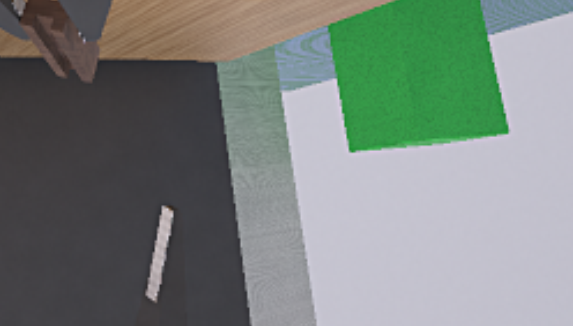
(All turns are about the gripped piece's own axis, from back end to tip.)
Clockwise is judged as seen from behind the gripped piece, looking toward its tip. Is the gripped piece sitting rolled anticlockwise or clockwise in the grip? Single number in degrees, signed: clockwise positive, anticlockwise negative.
11

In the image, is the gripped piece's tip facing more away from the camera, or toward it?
Away
